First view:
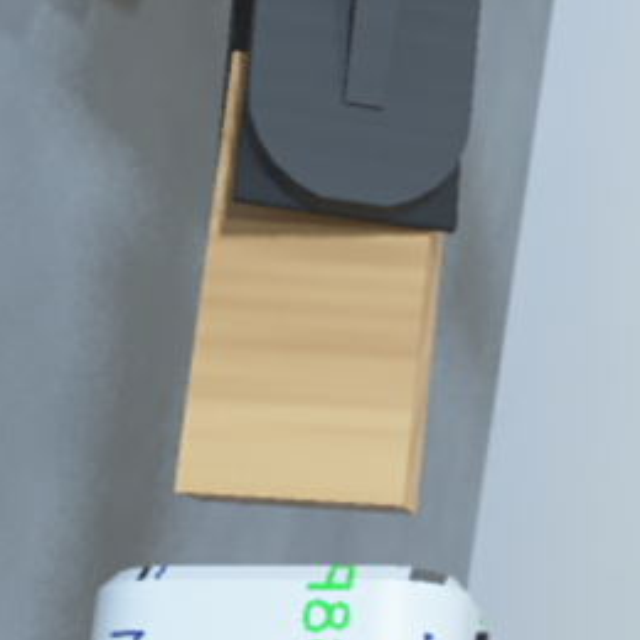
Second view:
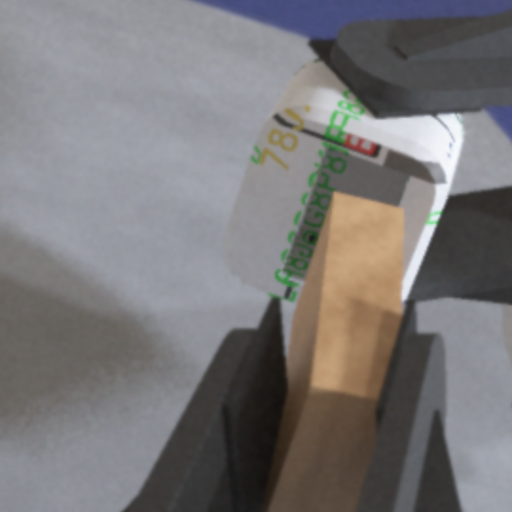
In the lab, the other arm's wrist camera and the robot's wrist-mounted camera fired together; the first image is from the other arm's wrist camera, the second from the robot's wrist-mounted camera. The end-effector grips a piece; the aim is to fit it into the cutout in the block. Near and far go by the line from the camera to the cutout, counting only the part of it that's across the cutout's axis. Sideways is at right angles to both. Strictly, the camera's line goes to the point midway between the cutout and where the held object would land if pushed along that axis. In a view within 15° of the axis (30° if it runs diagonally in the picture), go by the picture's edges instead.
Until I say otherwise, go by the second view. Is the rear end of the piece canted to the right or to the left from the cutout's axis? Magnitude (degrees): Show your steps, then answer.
Tip at (348, 262)
30 mm back along its center line: (333, 430)
If it were straight, that would be at (282, 432)
The difference has a component of 46.0 px to the right
At about 10.36 px/mm, that's 46.0 / 10.36 = 4.4 mm
Its rear end leans asin(4.4 / 30) = 8° that way, so its tip points to the left
Answer: right, 8°

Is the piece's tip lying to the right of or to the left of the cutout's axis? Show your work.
Tip at (348, 262), cutout at (343, 226)
Gap along the axis ≈ 6.4 mm
Pushed straight in, it lands at (358, 234)
Its miss has a component of 16.8 px to the right
Scale that way ≈ 8.18 px/mm
Offset = 16.8 / 8.18 = 2.1 mm
Answer: right

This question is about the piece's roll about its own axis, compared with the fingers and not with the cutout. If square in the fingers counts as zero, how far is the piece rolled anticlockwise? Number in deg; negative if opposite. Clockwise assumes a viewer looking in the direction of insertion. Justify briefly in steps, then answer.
Across its tip, its midline runs from (313, 254) to (382, 270)
Square in the fingers, that would run from (312, 264) to (383, 260)
So it's rolled about 20° clockwise
Answer: -20

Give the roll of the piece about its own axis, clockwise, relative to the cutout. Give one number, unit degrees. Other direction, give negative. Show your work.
Across its tip, its midline runs from (313, 254) to (382, 270)
Matched to the cutout, that would run from (313, 253) to (382, 271)
So it's rolled about 2° anticlockwise
Answer: -2
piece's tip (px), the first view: (298, 503)
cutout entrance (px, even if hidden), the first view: (300, 590)
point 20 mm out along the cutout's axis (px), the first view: (321, 347)
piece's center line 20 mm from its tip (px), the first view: (327, 255)
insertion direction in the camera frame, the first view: [0.00, 0.91, -0.41]
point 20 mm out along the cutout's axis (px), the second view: (304, 323)
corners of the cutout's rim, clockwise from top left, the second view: (326, 145), (410, 175), (360, 304), (279, 276)
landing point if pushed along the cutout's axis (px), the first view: (291, 585)
